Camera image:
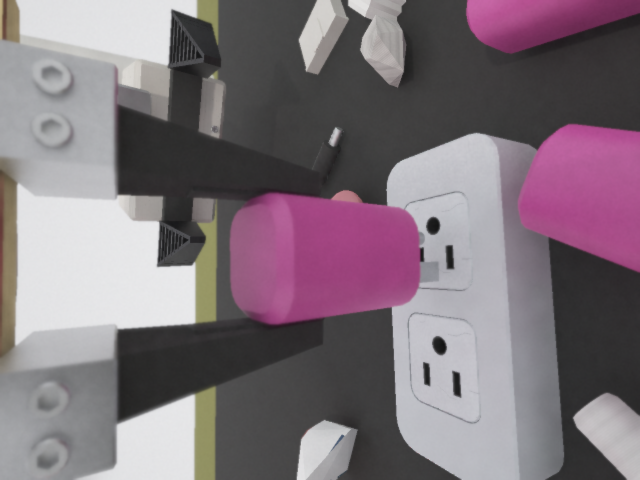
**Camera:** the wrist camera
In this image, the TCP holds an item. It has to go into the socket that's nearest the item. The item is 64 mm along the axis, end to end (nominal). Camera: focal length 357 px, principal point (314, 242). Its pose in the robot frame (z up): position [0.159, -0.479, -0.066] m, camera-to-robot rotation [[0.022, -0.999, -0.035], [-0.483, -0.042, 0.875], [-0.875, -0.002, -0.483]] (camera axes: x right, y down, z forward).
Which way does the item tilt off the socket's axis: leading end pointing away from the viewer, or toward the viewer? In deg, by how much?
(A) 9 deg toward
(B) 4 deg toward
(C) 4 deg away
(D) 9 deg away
D

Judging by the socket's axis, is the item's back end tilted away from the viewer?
no

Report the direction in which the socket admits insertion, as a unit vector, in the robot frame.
[0.00, 0.00, -1.00]

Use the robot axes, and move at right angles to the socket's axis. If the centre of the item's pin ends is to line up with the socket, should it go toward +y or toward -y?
-y

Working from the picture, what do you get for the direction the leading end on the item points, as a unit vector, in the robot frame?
[-0.02, 0.15, -0.99]

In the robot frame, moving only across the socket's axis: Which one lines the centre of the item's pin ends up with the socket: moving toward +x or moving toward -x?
+x

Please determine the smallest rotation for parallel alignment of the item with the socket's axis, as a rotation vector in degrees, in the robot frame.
[-9, -1, 0]
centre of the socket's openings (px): (433, 242)
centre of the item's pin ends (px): (420, 255)
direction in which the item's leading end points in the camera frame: [0.79, 0.01, 0.61]
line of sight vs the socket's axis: 43 deg
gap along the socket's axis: 5 mm
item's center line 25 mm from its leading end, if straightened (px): (360, 257)
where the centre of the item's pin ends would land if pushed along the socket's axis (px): (431, 255)
